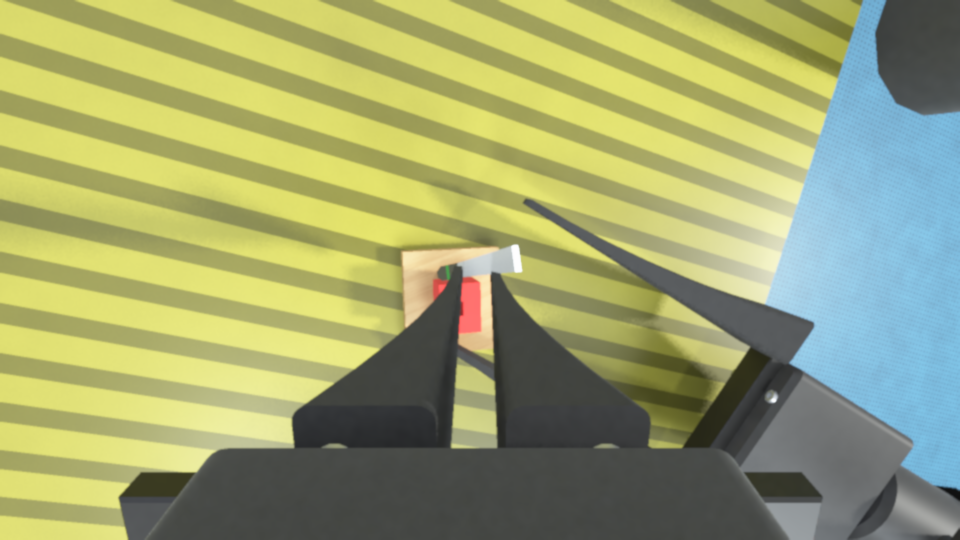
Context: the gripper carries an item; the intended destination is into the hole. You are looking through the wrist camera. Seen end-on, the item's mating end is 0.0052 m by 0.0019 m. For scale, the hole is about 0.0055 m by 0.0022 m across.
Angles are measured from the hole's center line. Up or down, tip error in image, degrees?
Down 14°

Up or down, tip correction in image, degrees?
Up 14°

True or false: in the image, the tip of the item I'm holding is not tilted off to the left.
False

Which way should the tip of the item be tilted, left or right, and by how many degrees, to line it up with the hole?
Right, 27 degrees

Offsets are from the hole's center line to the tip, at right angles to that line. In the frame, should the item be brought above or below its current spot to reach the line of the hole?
Below

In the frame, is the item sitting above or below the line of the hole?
Above

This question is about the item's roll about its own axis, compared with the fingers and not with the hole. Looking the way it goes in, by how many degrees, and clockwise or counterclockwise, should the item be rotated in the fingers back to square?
It should be rotated 10° clockwise back to square.

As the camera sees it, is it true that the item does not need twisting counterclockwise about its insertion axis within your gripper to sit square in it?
Yes

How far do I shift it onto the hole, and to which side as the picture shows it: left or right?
9.0 mm to the right

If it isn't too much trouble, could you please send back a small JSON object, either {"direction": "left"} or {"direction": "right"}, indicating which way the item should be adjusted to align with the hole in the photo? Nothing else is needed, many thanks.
{"direction": "right"}
